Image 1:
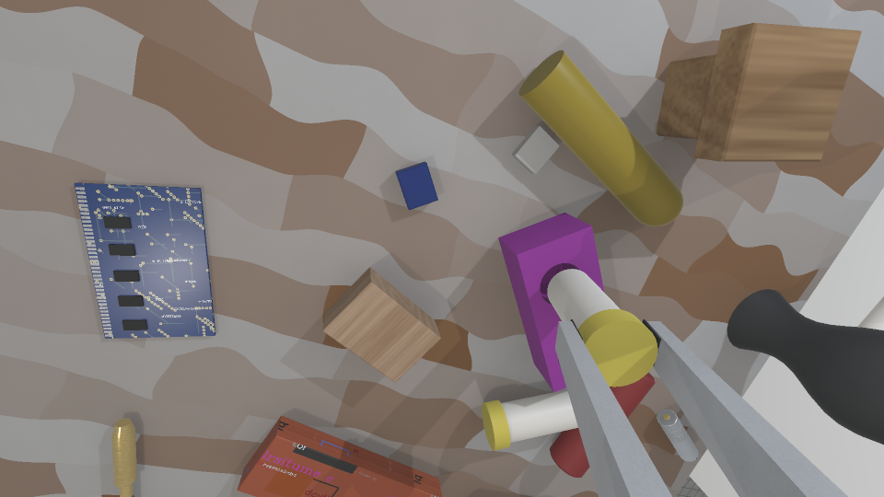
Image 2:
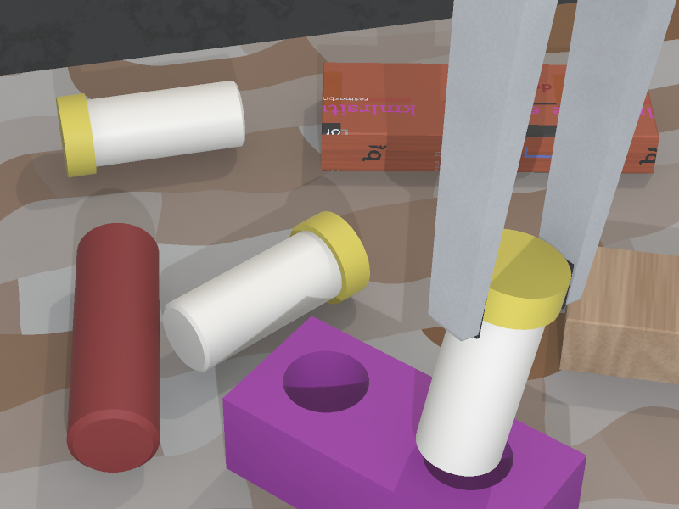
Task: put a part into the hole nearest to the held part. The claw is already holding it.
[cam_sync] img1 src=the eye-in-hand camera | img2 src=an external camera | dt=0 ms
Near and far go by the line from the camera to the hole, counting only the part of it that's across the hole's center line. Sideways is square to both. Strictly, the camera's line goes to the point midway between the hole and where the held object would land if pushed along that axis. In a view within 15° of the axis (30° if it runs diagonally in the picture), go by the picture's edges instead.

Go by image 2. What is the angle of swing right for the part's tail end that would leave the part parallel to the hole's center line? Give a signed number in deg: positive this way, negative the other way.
-9

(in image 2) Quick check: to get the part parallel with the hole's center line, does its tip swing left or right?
right

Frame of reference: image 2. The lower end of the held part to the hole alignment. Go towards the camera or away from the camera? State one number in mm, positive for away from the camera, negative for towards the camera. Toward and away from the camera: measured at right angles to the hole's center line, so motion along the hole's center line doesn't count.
1

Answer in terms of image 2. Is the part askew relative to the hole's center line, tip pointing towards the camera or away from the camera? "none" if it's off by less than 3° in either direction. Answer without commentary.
towards

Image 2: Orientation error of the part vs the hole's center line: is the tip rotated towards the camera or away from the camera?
towards
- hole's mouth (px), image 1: [561, 284]
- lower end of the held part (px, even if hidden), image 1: [569, 289]
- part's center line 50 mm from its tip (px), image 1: [604, 334]
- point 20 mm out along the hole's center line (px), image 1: [579, 300]
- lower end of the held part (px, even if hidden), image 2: [457, 447]
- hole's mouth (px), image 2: [467, 455]
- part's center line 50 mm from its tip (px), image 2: [500, 310]
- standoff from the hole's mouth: 4 mm
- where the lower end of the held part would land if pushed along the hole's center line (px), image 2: [457, 456]
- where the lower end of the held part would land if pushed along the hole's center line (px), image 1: [565, 286]
